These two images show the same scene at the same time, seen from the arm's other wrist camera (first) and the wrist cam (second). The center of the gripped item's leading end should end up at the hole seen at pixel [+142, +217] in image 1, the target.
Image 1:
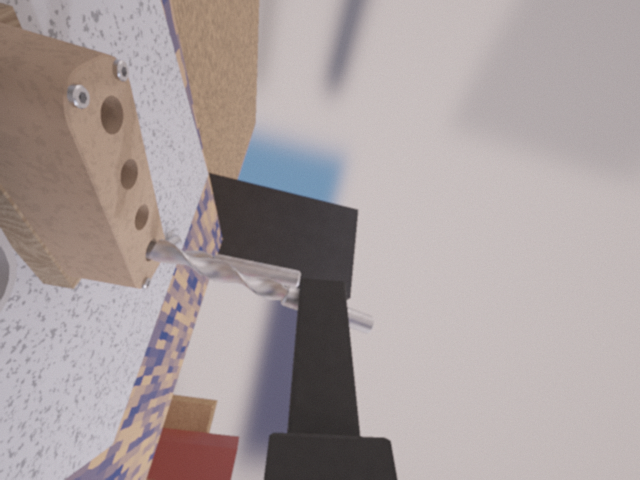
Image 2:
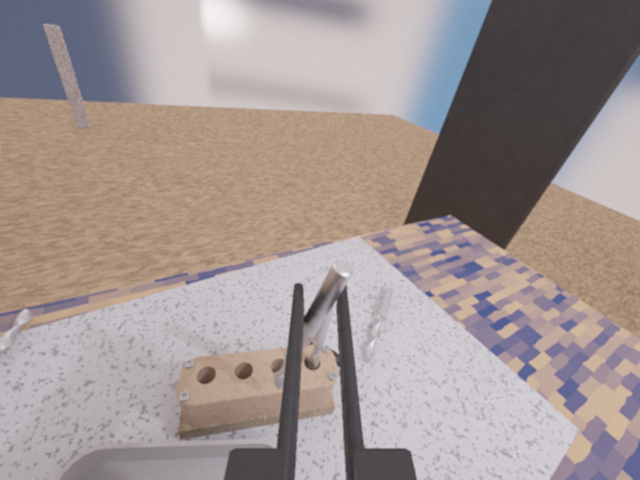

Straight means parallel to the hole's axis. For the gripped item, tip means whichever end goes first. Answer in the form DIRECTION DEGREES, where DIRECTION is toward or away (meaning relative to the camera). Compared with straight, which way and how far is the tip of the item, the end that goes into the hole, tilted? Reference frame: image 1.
toward 7
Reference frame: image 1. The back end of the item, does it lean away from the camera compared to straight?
Yes
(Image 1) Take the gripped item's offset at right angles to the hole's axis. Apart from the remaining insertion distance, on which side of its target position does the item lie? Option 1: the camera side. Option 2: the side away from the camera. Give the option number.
1
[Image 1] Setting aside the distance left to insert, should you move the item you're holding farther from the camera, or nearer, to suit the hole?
Farther
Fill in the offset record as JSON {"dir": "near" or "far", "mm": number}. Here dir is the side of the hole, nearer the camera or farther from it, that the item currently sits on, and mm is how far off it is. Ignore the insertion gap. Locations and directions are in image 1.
{"dir": "near", "mm": 13.5}
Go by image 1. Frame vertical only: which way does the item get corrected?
Toward the top
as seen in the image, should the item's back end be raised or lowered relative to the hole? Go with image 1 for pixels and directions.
it should be raised.
